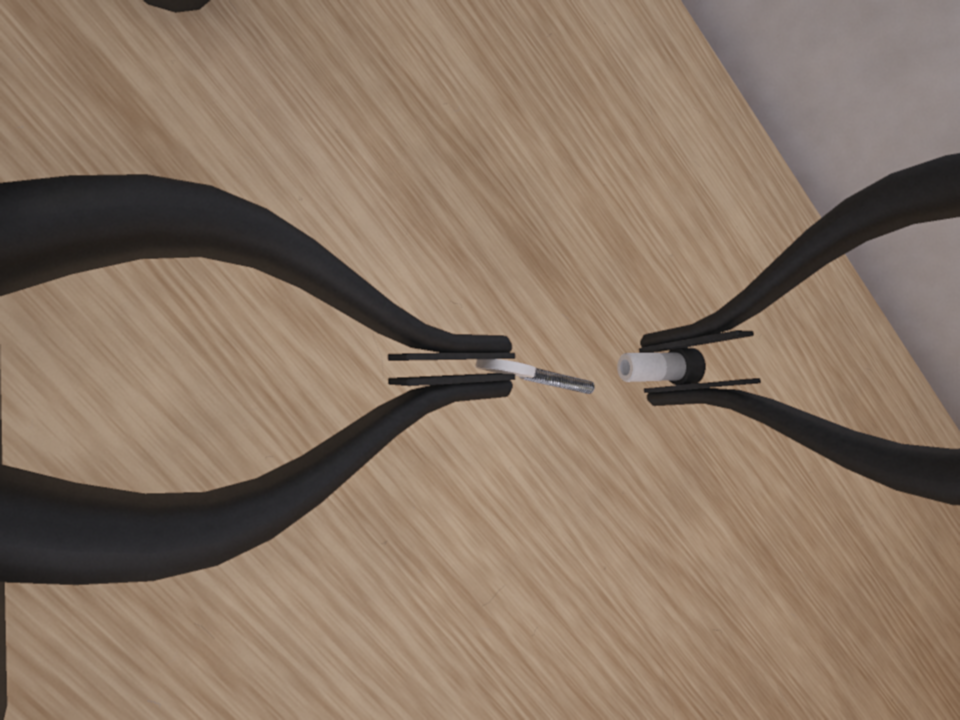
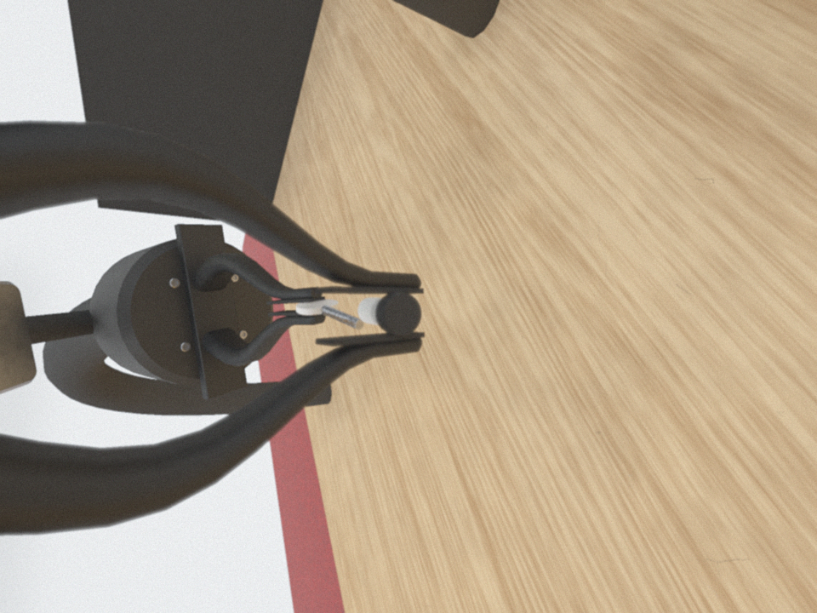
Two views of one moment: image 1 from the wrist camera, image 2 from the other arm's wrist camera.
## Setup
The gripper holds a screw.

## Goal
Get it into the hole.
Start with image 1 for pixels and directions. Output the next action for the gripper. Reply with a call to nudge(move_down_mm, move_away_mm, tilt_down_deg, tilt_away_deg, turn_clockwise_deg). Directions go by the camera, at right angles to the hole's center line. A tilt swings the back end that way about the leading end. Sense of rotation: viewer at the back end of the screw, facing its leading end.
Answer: nudge(-5.6, -0.4, 11, 14, 0)

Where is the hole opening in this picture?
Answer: [624, 367]

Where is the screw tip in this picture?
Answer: [590, 387]

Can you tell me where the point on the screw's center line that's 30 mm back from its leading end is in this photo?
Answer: [504, 367]

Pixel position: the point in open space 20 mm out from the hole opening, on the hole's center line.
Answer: [563, 368]

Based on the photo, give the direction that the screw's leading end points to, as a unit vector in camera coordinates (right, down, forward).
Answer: [0.85, 0.20, 0.49]

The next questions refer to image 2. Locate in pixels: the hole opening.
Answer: [369, 310]

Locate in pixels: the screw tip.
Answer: [359, 324]

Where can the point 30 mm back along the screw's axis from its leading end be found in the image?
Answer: [317, 306]

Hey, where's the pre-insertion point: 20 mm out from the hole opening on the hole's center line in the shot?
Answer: [349, 308]

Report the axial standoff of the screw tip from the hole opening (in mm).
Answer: 11.4 mm

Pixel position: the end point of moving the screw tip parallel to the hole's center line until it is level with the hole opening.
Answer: [372, 327]

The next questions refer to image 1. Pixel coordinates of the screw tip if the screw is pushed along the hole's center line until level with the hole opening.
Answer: [624, 386]

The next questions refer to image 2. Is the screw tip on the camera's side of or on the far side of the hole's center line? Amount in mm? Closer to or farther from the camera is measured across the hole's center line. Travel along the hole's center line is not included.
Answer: far side, 1.8 mm

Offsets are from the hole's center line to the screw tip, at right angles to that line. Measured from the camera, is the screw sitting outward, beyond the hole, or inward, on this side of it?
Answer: Outward

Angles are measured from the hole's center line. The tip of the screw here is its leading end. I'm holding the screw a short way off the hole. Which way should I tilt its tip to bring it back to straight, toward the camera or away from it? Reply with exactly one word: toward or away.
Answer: toward

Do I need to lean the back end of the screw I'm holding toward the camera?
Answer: No.
